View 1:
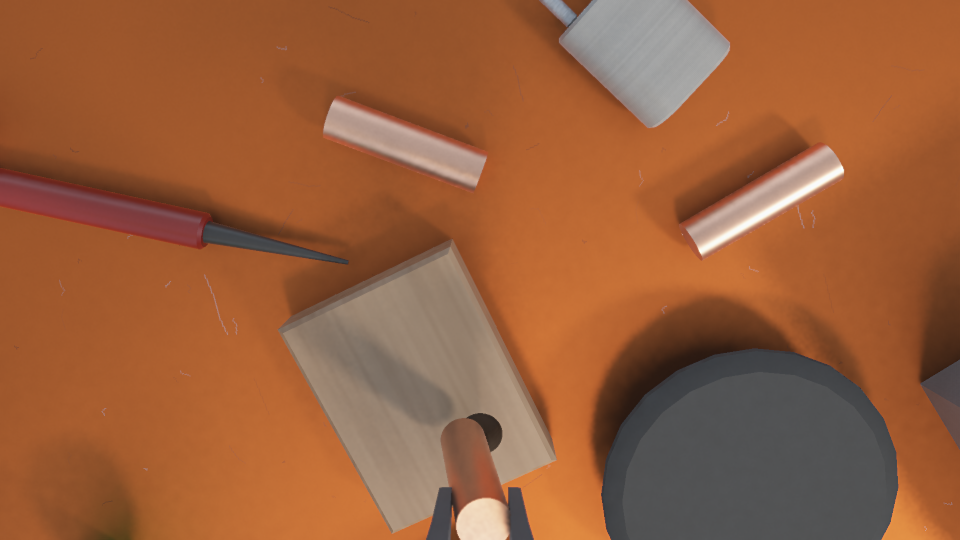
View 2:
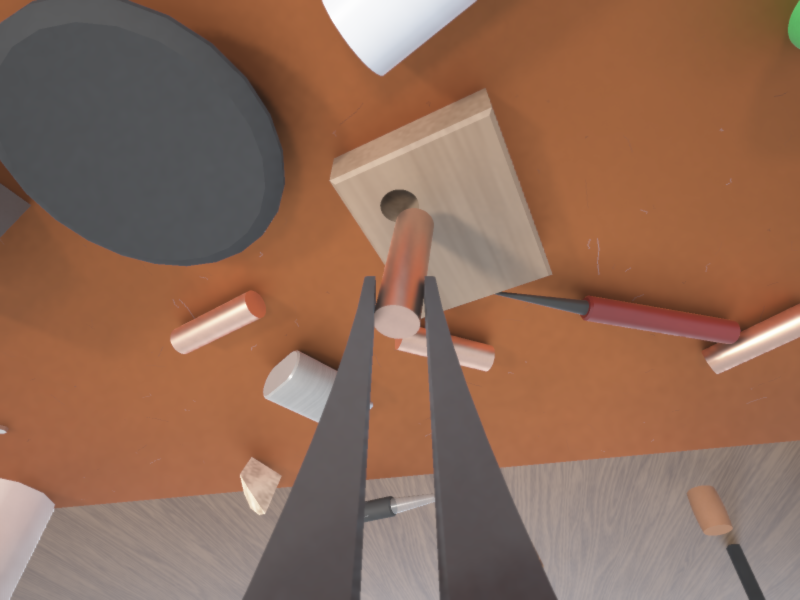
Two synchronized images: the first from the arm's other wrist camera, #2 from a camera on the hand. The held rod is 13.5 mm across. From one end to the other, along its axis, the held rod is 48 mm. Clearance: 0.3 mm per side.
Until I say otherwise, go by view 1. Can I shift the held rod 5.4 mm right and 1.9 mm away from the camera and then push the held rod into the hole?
Not yet. Tilt the held rod's back end 7° left, pivoting on its leading end. Then make that move, and guide it straight in.

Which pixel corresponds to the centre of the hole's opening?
(480, 433)

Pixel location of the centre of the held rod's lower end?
(462, 438)

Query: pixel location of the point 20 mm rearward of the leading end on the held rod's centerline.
(470, 469)

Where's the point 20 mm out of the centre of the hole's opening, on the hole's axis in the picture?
(480, 462)

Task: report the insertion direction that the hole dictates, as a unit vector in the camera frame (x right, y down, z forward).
[0.00, -0.20, 0.98]

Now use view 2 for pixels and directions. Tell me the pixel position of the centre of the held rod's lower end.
(414, 224)

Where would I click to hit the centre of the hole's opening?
(399, 206)

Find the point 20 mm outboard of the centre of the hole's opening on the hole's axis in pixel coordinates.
(399, 239)

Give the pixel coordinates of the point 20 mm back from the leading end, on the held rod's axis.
(408, 260)

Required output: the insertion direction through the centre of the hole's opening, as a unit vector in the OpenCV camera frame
[0.00, -0.69, 0.72]

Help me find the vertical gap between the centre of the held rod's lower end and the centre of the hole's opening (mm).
8.3 mm

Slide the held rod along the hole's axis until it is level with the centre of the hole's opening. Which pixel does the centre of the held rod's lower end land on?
(414, 211)

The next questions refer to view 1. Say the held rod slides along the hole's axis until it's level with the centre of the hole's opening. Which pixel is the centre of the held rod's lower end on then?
(463, 427)
